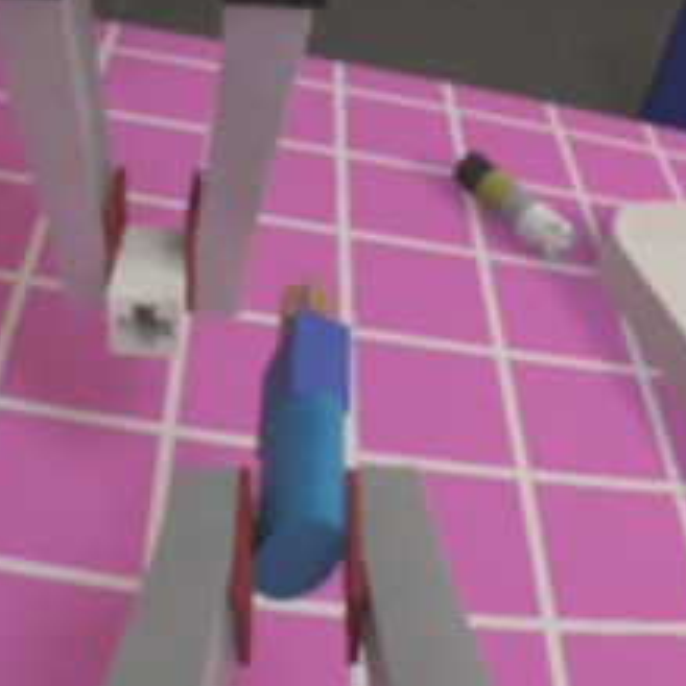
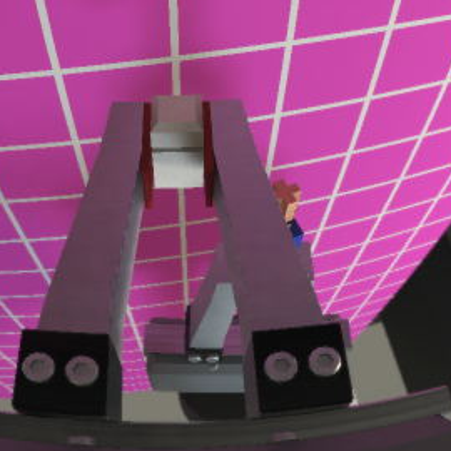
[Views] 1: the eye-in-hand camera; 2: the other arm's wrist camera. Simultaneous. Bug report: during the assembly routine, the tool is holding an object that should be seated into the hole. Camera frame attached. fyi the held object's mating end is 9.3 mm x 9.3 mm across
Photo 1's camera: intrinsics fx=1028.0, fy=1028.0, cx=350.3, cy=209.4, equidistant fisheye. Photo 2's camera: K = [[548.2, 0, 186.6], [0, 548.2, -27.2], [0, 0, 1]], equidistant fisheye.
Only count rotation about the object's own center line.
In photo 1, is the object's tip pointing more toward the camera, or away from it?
Away
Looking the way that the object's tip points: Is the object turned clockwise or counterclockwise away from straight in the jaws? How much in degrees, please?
Clockwise, 23°
